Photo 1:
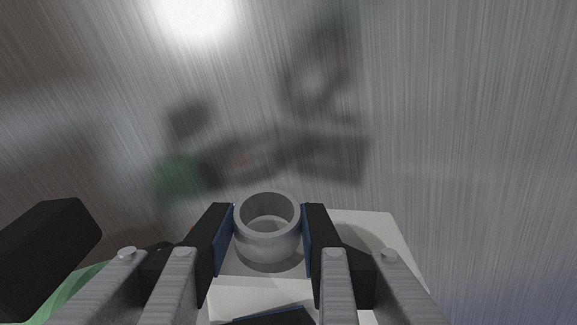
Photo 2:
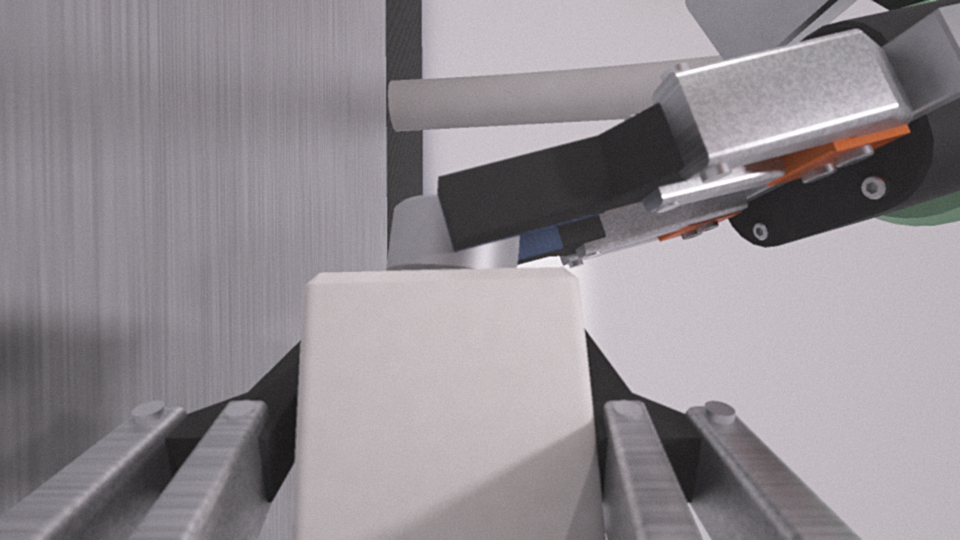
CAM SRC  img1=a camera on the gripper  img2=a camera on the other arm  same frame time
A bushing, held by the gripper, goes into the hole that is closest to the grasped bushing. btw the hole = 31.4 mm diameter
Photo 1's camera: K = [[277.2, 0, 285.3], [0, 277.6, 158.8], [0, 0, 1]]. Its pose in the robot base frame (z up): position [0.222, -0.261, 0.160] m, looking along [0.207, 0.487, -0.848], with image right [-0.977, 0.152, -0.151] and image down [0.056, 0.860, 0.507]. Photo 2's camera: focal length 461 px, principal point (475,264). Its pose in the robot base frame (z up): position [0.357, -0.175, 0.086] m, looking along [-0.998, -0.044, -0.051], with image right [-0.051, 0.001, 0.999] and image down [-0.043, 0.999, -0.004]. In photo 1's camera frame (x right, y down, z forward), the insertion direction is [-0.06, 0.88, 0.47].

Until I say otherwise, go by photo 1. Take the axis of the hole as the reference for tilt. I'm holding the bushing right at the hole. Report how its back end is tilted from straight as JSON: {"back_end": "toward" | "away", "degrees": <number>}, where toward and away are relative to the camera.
{"back_end": "toward", "degrees": 8}
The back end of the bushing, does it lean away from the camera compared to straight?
No
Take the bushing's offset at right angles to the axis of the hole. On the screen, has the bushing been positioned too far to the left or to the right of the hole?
It has been positioned too far to the left.
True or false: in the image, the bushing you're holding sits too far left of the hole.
True
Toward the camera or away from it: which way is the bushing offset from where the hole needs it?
Away
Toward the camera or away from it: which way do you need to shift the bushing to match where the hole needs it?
Toward
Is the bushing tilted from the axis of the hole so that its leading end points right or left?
Right
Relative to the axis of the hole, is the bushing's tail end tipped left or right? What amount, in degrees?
3° left
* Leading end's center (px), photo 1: (268,234)
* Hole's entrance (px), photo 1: (271,242)
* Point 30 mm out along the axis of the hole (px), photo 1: (273,184)
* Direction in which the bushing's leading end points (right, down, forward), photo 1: [-0.01, 0.81, 0.59]
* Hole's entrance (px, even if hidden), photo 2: (461,292)
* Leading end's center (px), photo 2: (451,278)
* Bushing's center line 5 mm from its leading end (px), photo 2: (453,256)
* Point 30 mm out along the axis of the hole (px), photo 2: (456,168)
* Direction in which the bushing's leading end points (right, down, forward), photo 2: [-0.09, 0.97, -0.21]
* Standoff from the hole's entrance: 3 mm
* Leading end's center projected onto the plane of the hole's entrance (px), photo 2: (451,291)
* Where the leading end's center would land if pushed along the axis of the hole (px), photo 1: (267,239)
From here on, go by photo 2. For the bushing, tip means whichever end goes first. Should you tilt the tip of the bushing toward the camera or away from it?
toward
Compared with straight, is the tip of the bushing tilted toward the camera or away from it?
The tip is tilted 2° away from the camera.
